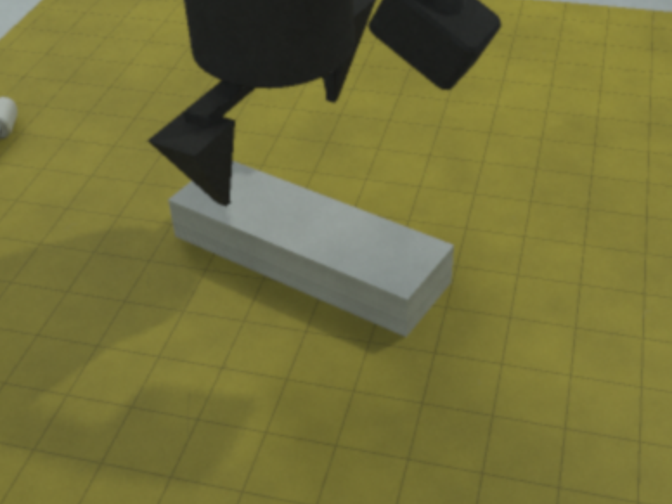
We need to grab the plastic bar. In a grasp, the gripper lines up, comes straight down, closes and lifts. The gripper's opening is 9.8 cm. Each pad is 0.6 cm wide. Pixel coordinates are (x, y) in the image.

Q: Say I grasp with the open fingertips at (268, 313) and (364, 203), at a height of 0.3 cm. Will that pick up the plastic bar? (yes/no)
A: yes
